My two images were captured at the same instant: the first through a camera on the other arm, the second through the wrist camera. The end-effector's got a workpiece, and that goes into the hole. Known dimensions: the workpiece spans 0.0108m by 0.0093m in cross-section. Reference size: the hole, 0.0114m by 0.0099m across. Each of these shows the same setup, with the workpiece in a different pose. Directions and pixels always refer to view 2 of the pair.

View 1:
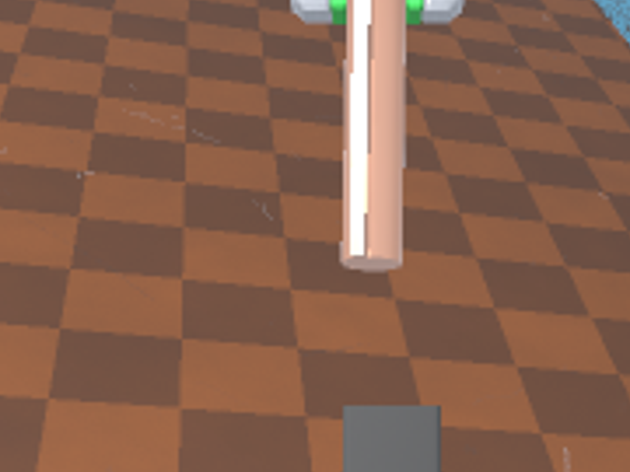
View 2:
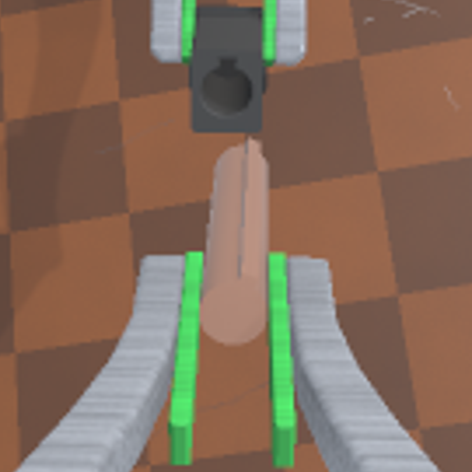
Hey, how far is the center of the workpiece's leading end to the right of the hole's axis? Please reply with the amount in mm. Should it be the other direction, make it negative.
3.2
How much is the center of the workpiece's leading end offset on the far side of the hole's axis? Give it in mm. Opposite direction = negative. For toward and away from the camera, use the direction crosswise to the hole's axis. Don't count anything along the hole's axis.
6.3
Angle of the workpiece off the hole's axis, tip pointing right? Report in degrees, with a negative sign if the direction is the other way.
1
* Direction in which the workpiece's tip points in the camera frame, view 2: [0.03, -0.38, 0.92]

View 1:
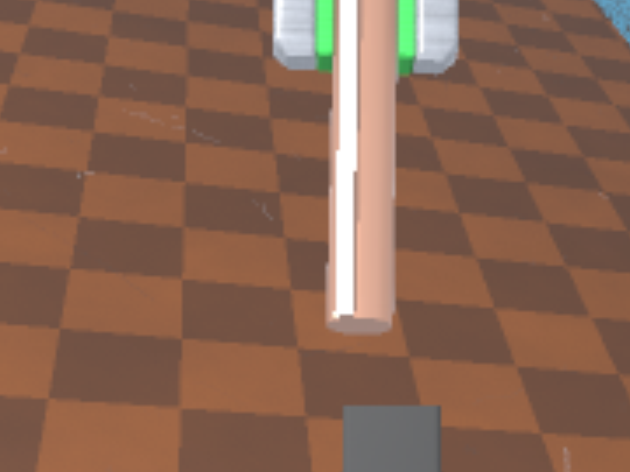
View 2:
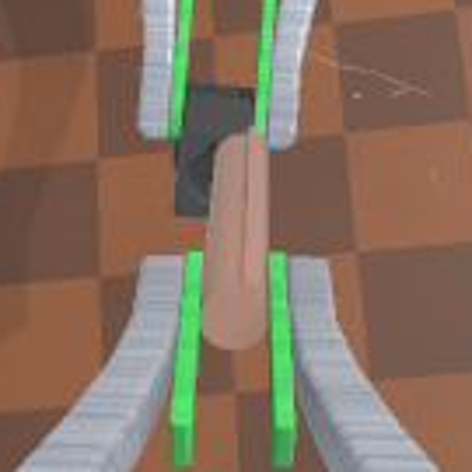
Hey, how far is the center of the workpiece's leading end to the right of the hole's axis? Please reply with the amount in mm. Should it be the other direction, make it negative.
5.0
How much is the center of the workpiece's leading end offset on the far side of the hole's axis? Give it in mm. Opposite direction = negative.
-8.4
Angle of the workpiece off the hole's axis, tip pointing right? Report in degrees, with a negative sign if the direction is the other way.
1
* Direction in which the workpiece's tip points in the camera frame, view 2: [0.03, -0.43, 0.90]
